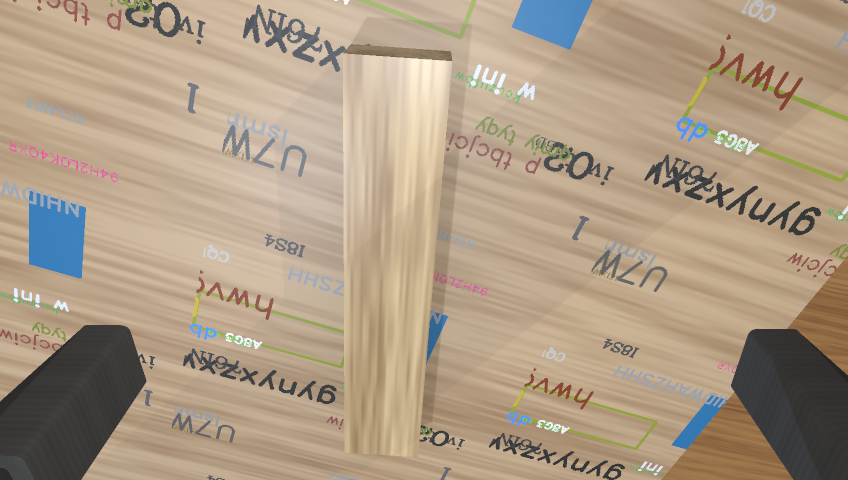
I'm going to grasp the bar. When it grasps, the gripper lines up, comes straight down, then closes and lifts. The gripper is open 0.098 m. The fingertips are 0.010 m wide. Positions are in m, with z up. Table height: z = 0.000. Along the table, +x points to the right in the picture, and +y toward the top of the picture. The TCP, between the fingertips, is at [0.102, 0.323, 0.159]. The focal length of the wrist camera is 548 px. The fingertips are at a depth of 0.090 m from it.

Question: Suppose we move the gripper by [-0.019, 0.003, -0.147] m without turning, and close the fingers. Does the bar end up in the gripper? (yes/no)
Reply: yes

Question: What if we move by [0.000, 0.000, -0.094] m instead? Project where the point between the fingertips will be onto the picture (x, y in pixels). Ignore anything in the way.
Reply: [435, 159]

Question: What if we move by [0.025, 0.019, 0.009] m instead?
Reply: [623, 287]

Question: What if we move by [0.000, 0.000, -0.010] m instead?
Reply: [435, 319]

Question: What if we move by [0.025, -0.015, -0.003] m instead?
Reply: [573, 409]

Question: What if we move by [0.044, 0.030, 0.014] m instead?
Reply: [827, 234]

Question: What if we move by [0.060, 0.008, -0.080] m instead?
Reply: [647, 150]

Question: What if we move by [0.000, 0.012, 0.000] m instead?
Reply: [436, 297]

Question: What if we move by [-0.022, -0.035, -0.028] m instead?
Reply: [341, 393]
